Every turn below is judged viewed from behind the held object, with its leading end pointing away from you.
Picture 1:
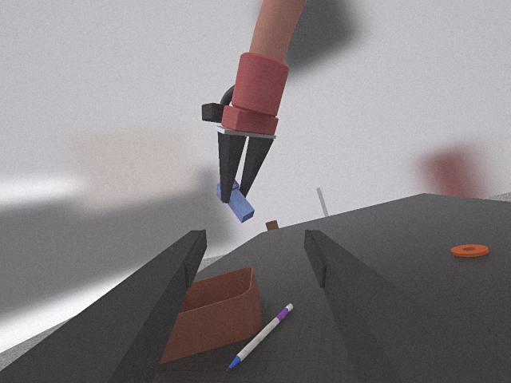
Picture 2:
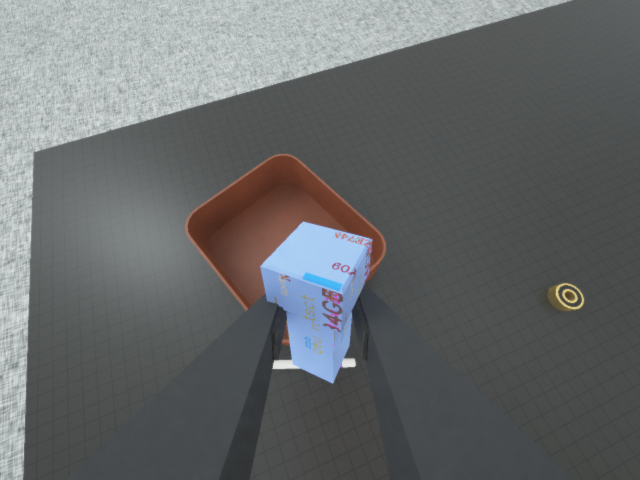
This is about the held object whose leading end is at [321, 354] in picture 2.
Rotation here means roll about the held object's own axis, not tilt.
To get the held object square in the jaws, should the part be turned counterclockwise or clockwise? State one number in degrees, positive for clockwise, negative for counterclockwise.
-25.6
